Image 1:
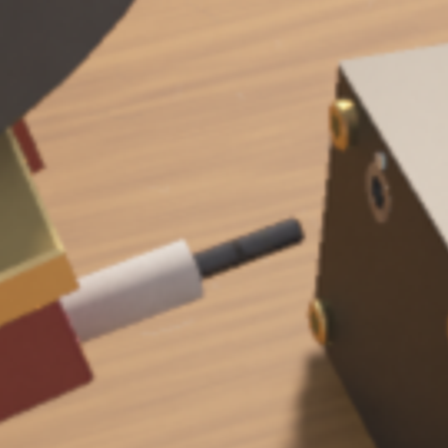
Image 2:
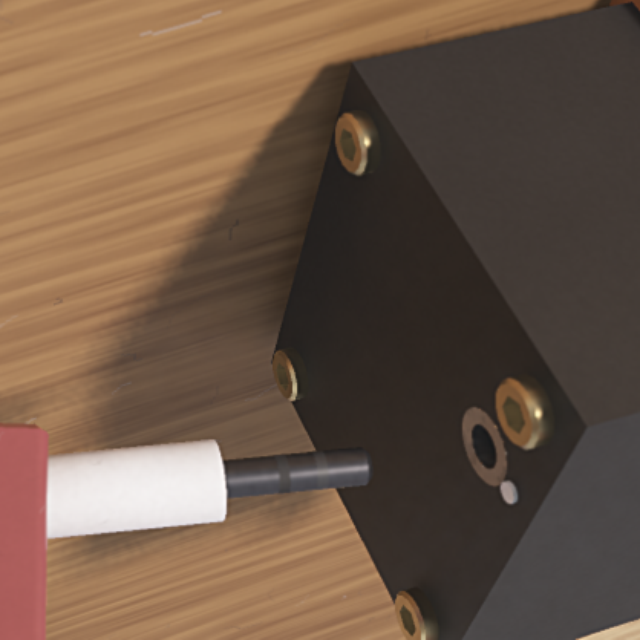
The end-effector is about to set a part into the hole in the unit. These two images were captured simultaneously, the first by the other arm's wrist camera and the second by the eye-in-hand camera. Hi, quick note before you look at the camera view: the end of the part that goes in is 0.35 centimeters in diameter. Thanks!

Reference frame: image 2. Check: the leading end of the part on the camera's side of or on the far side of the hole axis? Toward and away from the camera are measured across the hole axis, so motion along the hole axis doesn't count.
Far side
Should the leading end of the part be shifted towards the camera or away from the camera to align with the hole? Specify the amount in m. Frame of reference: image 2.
Towards, 0.0024 m
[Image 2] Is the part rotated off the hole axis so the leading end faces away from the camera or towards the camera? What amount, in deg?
Towards, 8°
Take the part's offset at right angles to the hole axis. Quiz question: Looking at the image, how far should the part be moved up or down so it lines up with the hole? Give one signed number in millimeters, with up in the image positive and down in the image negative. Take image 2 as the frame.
-1.2 mm
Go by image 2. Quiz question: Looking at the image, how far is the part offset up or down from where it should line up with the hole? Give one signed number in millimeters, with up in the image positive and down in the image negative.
+1.2 mm
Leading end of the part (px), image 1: (300, 228)
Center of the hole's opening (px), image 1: (378, 192)
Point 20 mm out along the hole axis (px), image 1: (220, 219)
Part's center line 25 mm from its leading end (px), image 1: (107, 301)
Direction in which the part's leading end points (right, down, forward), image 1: [0.93, -0.35, 0.08]
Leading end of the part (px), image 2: (368, 465)
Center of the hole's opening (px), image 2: (484, 446)
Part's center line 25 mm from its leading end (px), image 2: (98, 491)
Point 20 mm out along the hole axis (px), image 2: (284, 503)
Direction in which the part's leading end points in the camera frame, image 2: [0.99, -0.09, 0.06]
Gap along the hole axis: 0.0103 m
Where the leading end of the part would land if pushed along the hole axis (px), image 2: (468, 437)
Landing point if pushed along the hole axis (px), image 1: (381, 215)
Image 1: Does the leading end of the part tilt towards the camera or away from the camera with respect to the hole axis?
Towards
